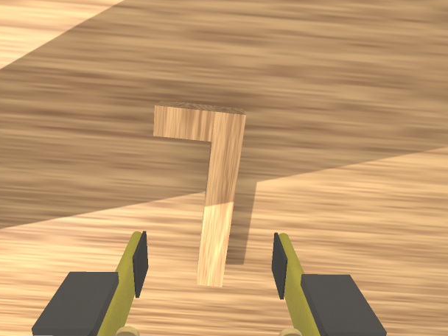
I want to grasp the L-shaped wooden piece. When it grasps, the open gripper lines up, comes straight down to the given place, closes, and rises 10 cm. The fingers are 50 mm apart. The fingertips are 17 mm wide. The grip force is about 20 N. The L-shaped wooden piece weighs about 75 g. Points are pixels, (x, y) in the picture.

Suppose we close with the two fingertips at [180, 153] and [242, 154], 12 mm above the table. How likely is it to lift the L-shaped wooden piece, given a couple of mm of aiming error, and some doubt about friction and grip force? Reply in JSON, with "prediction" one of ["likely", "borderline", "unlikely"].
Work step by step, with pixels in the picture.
Way in: clear.
The fingers overlap it by 16 mm from their tips.
Width at the pads: 22 mm
Once gripped, the pads press on it head-on.
Weight: about 75 g
Center of mass: [211, 182], 27 mm horizontally from the middle of where it's gripped
The pads can hold that.
Answer: {"prediction": "likely"}
